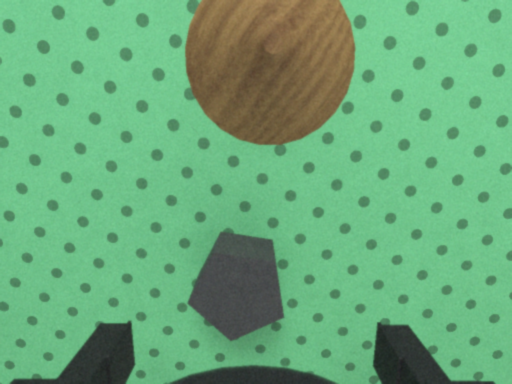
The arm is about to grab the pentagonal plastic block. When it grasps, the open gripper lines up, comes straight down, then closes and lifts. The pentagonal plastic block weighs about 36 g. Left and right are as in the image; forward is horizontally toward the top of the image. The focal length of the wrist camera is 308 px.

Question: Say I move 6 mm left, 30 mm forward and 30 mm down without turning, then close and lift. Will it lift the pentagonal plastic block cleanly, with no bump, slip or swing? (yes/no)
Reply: yes

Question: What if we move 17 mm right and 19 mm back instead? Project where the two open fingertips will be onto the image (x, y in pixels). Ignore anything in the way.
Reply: [177, 382] and [410, 383]

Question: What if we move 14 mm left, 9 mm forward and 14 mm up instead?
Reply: [76, 348] and [351, 349]

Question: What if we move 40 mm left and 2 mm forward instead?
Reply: [35, 339] and [276, 340]

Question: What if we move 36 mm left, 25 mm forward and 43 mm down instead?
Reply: [93, 244] and [280, 245]

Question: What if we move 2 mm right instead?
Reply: [139, 342] and [380, 343]

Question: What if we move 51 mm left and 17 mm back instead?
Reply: [15, 378] and [249, 379]

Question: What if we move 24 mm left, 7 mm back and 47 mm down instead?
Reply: [123, 295] and [298, 296]
